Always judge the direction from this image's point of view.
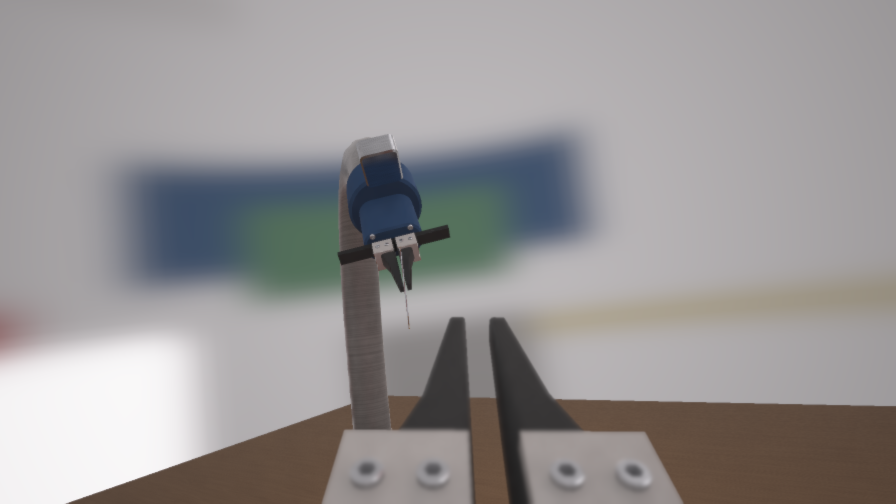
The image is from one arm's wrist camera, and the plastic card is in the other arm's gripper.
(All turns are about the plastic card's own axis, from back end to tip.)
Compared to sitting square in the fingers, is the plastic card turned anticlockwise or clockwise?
Clockwise

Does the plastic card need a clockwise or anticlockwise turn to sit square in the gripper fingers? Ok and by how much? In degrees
Anticlockwise, 8°
